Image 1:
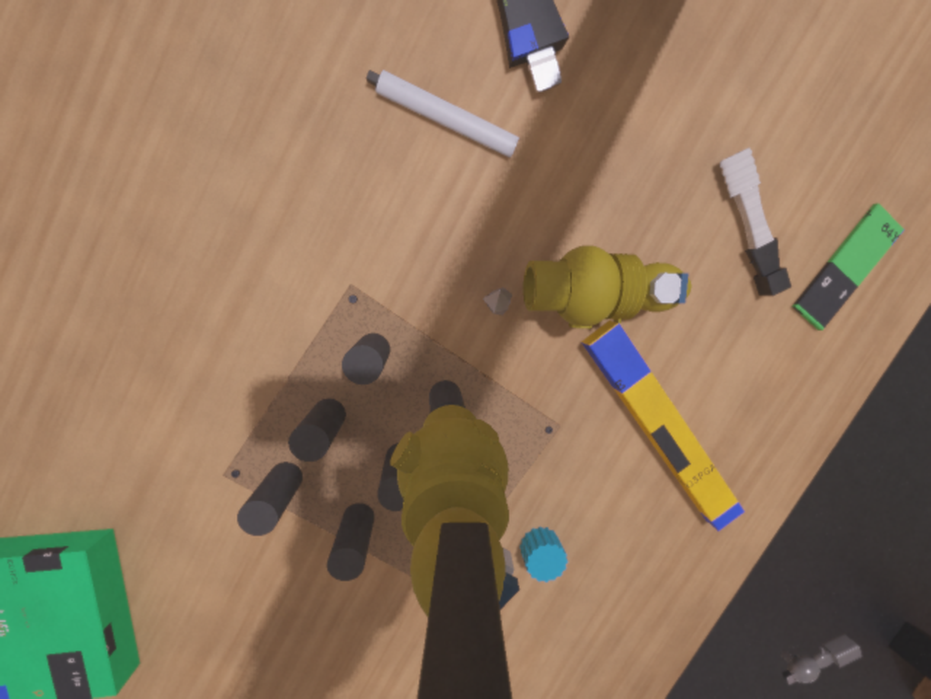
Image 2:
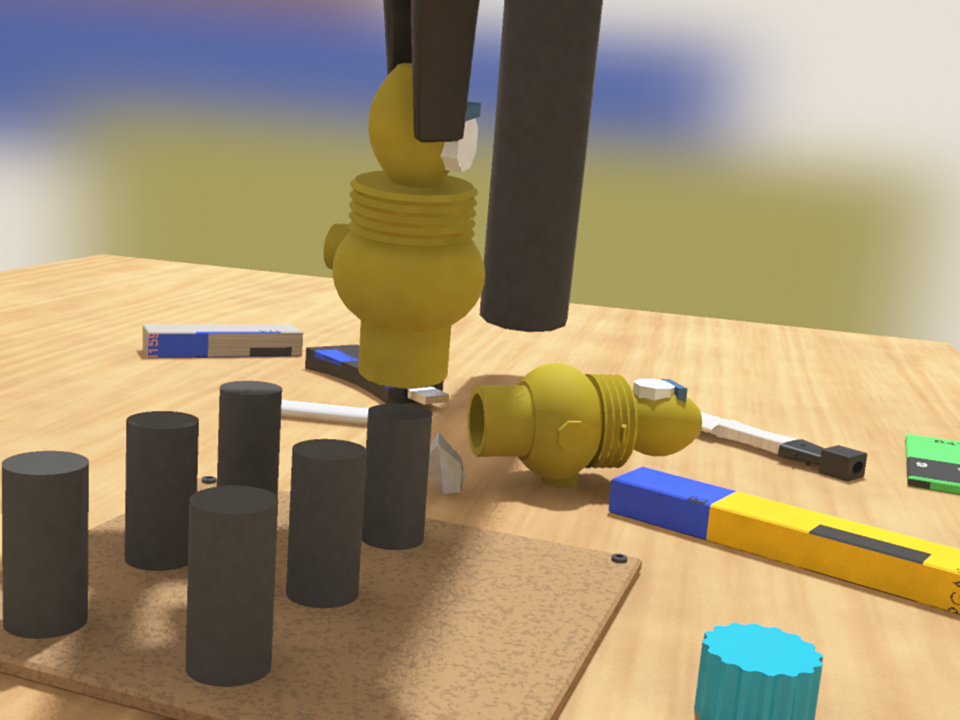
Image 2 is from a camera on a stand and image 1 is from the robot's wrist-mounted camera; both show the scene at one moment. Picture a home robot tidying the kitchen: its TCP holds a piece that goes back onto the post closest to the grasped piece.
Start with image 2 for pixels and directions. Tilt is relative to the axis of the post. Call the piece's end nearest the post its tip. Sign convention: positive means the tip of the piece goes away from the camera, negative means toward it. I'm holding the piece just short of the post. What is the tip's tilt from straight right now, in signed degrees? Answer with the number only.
9
